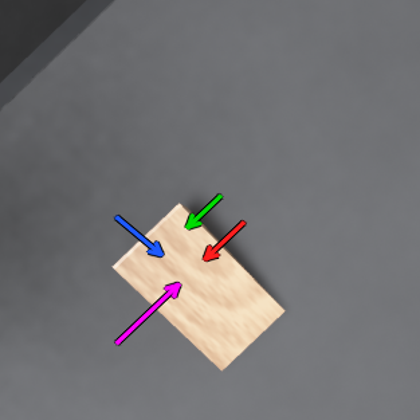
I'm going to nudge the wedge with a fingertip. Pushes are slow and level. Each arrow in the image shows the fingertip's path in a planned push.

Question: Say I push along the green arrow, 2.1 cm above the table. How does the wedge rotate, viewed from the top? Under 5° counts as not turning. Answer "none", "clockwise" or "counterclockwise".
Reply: counterclockwise
